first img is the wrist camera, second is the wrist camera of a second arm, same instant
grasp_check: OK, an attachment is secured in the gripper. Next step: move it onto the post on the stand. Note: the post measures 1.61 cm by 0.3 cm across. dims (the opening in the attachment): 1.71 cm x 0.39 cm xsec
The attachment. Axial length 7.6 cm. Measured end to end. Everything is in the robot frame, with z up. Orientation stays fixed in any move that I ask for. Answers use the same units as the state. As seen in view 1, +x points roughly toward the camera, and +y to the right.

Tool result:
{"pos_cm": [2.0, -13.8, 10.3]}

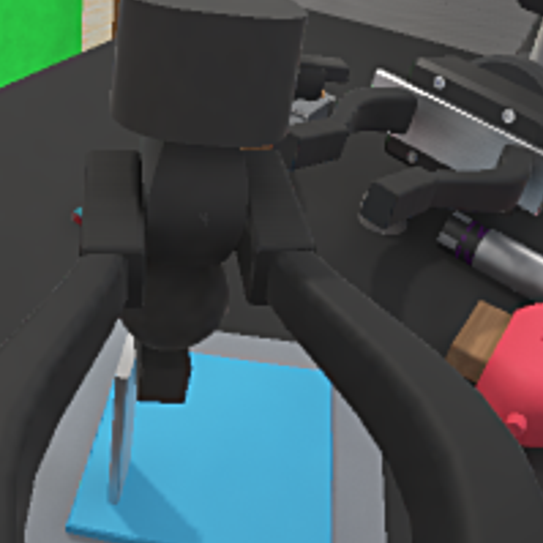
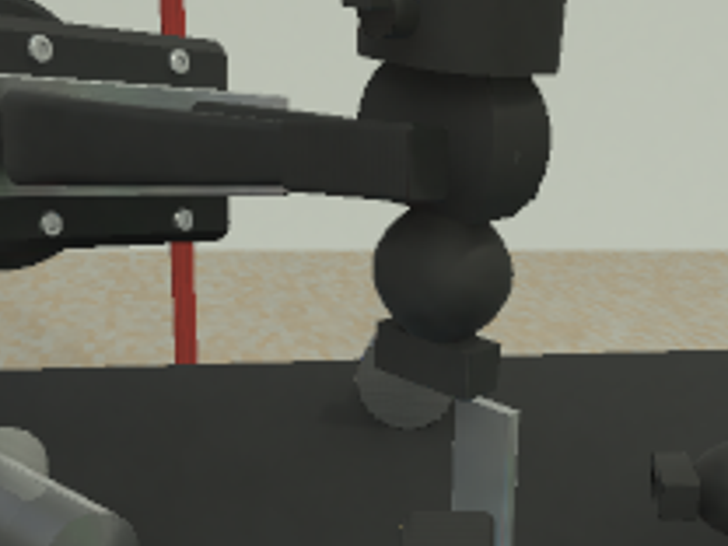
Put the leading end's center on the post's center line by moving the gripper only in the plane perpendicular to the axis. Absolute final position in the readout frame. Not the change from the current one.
[1.2, -14.4, 10.3]
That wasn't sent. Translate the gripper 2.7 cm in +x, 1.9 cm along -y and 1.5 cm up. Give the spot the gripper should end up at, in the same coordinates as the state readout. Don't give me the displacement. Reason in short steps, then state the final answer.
Now at [2.0, -13.8, 10.3]
Move by [2.7, -1.9, 1.5]
x: 2.0 + 2.7 = 4.7
y: -13.8 - 1.9 = -15.7
z: 10.3 + 1.5 = 11.8
Answer: [4.7, -15.7, 11.8]
